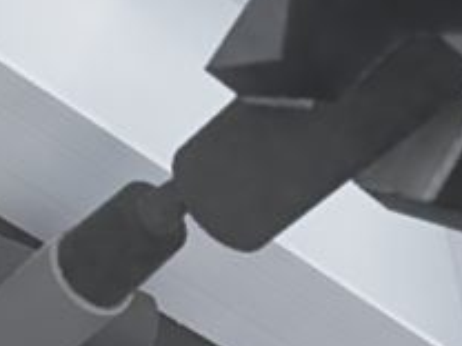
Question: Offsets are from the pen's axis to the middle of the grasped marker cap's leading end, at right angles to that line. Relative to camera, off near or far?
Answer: Near
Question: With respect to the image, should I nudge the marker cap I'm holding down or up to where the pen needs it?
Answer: up
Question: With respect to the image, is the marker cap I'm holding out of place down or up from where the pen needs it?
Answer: down
